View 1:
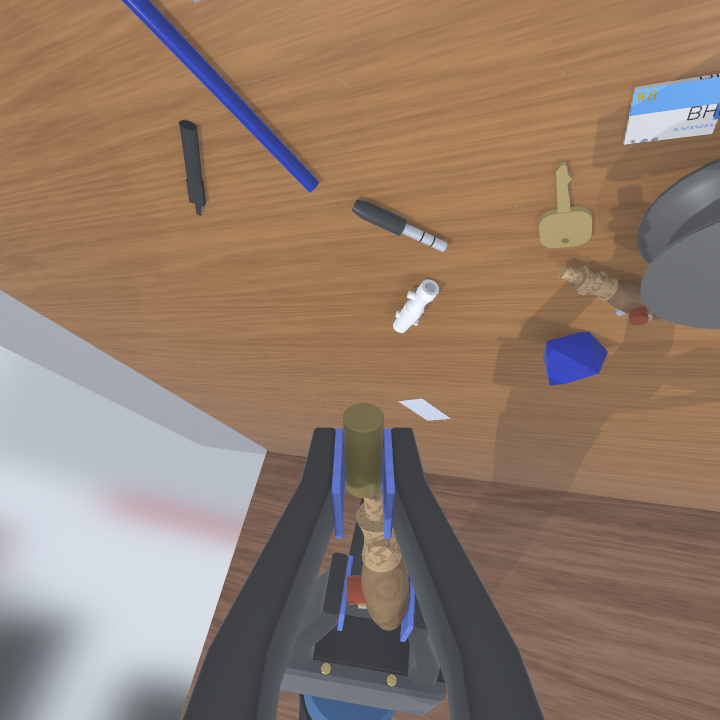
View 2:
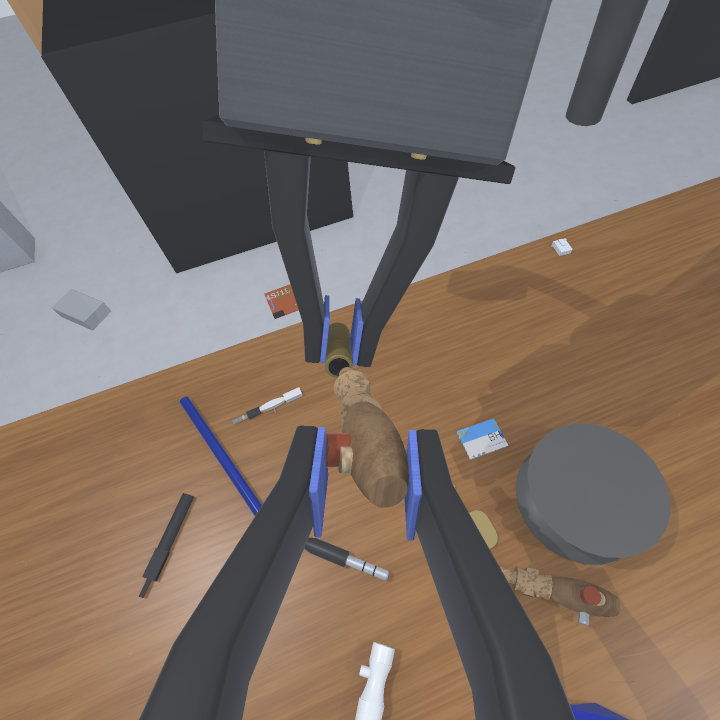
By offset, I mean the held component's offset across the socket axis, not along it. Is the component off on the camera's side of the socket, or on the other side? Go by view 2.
the other side

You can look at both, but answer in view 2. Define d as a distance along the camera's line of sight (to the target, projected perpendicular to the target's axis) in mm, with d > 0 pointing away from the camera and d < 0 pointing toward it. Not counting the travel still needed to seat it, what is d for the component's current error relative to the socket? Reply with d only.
1

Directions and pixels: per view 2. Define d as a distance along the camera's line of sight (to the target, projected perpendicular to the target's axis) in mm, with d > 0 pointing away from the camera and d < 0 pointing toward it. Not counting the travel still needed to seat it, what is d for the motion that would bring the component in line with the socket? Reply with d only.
-1

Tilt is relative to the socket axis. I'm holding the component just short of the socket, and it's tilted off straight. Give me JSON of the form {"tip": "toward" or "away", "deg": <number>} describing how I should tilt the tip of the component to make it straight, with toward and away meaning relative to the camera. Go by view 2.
{"tip": "toward", "deg": 7}

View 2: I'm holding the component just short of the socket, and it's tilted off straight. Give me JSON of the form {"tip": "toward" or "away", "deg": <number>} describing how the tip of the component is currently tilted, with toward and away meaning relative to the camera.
{"tip": "away", "deg": 7}

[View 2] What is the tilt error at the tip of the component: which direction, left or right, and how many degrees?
Left, 7°

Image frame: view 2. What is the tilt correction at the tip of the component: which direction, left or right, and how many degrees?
Right, 7°

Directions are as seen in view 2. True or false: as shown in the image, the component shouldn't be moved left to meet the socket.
False

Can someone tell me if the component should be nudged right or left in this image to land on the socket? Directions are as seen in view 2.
It should be nudged left.

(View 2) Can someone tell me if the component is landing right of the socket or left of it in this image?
It's landing right of it.
